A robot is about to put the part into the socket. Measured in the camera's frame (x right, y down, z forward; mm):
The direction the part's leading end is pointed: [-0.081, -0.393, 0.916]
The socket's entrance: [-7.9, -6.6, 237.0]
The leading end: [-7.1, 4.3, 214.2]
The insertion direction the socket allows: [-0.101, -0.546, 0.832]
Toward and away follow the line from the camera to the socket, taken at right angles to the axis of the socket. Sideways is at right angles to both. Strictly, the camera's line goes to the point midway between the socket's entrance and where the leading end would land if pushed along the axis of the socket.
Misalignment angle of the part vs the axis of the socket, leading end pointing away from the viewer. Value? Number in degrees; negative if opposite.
10
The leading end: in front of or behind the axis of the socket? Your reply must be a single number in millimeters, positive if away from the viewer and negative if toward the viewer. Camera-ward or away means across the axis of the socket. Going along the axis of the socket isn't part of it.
-3.5
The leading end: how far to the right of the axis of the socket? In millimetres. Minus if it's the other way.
-1.4
